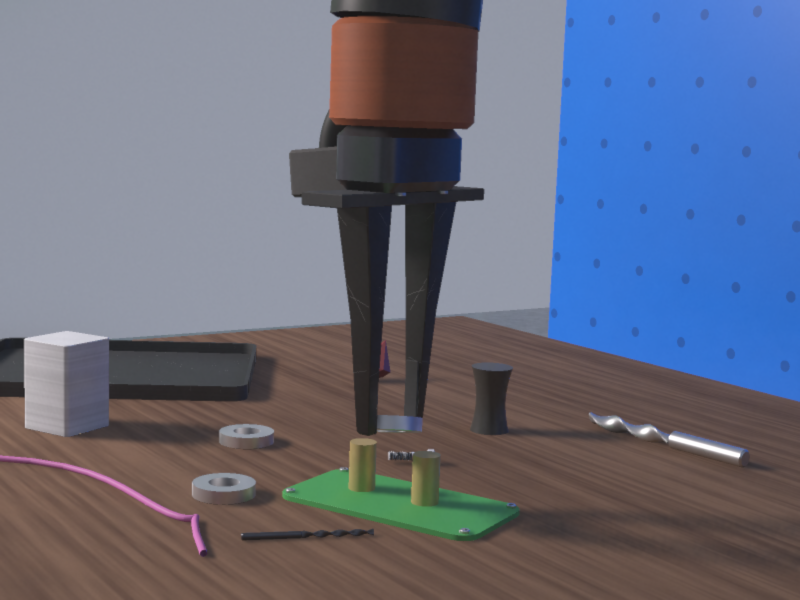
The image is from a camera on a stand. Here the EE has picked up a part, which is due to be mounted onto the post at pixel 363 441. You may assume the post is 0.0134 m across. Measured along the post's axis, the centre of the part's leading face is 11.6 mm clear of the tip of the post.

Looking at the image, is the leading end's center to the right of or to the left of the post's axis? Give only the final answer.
right
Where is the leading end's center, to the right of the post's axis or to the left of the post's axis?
right
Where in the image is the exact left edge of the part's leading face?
(357, 429)
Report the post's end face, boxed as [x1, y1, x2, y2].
[350, 438, 376, 445]
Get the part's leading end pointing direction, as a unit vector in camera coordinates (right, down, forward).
[-0.04, 0.99, -0.15]
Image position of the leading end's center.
(389, 431)
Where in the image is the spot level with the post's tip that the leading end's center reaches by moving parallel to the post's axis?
(388, 454)
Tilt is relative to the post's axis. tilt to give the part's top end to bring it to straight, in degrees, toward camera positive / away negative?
+17°
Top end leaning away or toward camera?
away
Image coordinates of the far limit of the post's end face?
(363, 438)
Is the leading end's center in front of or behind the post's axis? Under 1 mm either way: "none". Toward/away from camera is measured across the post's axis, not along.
in front
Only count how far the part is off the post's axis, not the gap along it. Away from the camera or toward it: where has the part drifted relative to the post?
Toward it
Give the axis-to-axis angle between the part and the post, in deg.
17°
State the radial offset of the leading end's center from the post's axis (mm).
25.7 mm
